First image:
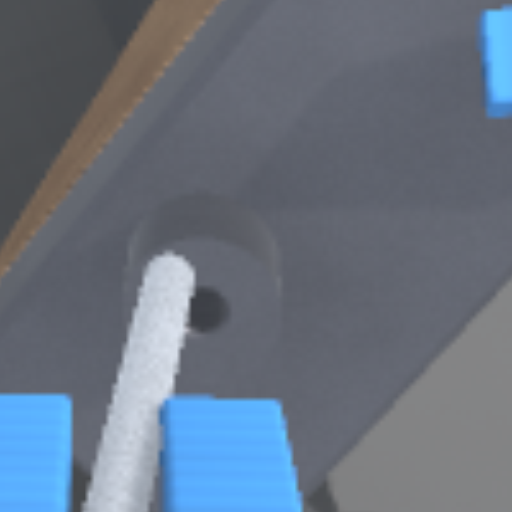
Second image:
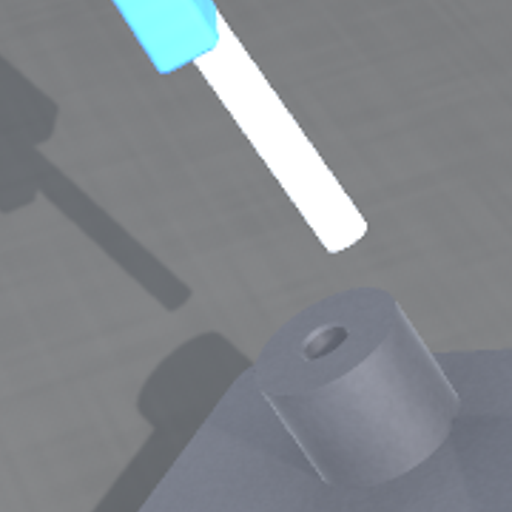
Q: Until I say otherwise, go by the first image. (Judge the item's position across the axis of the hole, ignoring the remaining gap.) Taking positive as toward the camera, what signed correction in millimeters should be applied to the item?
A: -8 mm

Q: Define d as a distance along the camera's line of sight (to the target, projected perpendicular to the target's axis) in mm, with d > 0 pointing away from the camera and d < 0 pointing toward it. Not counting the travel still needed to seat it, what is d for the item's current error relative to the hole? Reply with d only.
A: -8

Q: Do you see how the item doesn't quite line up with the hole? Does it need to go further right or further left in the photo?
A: It needs to go further right.

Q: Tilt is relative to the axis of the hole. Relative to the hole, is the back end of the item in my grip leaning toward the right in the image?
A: No

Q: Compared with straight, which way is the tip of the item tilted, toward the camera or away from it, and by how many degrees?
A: Toward the camera, 2°

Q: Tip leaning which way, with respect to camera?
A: Toward the camera.

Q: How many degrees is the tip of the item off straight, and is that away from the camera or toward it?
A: 2°, toward the camera
